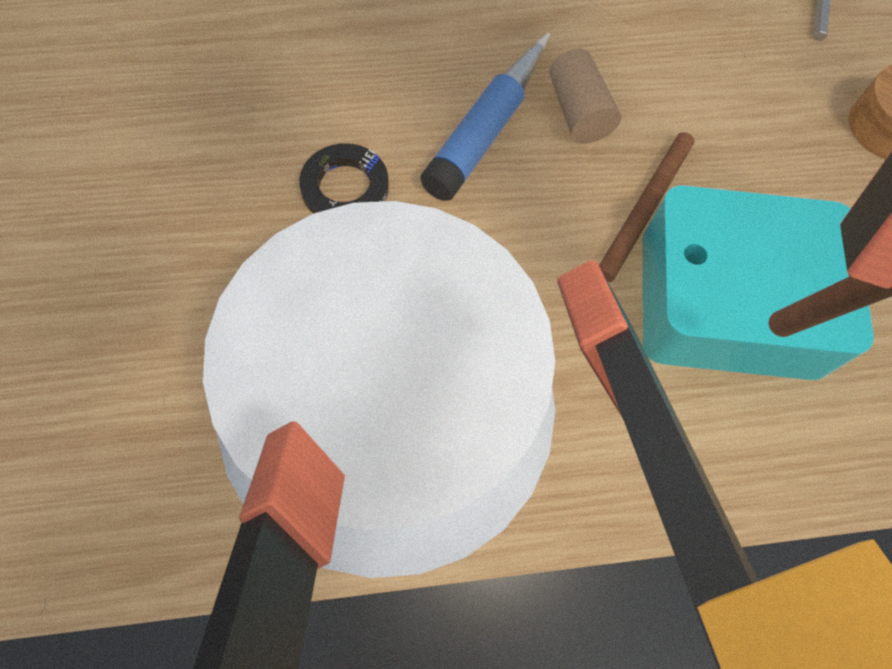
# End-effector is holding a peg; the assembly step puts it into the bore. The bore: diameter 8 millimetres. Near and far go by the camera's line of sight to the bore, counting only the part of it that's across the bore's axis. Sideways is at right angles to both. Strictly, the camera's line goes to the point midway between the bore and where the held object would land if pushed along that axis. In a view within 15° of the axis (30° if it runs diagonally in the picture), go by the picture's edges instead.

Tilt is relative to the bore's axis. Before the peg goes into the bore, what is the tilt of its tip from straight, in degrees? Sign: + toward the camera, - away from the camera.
-11°
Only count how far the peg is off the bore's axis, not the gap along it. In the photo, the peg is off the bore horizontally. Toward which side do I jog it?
The left side
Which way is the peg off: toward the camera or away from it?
Toward the camera, 23 mm.
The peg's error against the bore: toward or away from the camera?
Toward
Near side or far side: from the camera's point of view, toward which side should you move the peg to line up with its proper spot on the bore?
Far side
